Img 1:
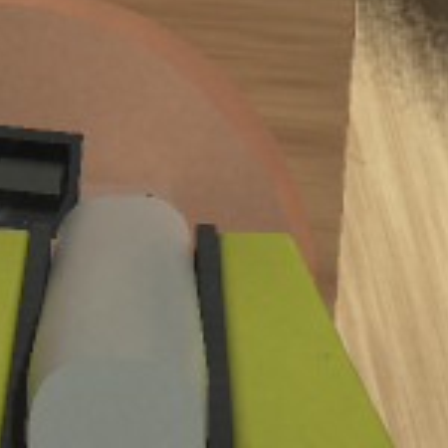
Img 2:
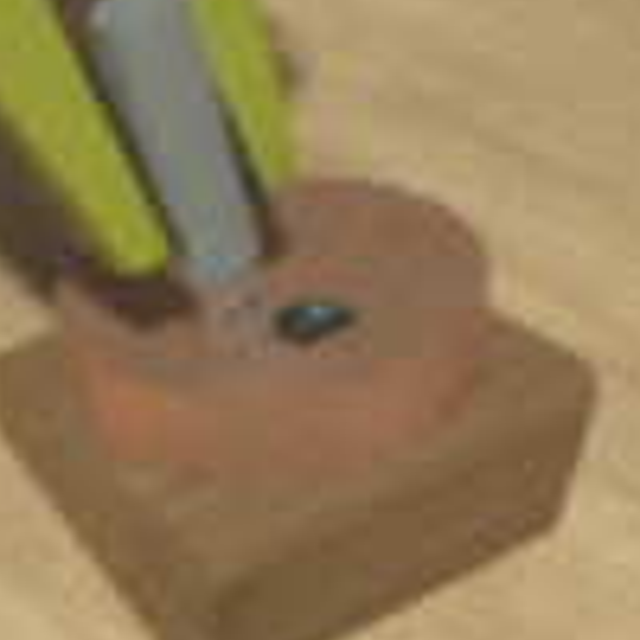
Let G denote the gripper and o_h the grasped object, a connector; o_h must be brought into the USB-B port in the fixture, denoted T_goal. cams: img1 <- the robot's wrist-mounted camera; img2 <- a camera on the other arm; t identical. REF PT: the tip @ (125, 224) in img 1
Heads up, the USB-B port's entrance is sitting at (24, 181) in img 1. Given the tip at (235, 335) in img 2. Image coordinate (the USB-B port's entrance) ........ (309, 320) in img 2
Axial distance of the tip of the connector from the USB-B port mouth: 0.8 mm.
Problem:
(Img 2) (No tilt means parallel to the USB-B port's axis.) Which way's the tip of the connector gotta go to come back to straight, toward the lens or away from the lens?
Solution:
Toward
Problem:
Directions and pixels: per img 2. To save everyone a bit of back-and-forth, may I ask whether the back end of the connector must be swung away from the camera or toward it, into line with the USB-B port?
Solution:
Away
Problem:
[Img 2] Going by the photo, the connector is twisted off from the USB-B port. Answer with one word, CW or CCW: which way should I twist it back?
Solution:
CW
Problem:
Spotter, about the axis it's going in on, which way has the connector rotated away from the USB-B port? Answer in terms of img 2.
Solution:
Counterclockwise
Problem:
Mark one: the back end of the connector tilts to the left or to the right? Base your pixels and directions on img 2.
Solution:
left
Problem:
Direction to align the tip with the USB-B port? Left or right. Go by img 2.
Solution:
Right
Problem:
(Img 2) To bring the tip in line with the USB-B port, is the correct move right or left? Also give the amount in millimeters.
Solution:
Right, 9.8 mm
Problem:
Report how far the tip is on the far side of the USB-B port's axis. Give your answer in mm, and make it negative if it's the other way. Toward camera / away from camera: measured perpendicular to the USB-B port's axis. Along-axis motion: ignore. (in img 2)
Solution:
-2.9
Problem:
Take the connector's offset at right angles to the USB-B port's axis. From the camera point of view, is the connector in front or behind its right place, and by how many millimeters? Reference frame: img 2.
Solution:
In front, 2.9 mm
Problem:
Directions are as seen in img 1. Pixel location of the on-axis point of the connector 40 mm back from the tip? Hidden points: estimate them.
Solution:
(117, 394)
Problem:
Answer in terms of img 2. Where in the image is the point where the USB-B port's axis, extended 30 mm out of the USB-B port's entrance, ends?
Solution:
(291, 107)
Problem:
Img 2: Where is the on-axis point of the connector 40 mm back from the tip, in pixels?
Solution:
(153, 66)
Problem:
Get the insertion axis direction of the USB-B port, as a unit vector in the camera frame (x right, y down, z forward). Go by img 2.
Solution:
[0.16, 0.78, 0.60]
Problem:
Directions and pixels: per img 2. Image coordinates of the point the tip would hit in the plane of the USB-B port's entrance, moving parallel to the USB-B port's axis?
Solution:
(236, 340)
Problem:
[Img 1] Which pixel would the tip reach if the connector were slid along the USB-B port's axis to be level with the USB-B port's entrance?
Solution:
(126, 222)
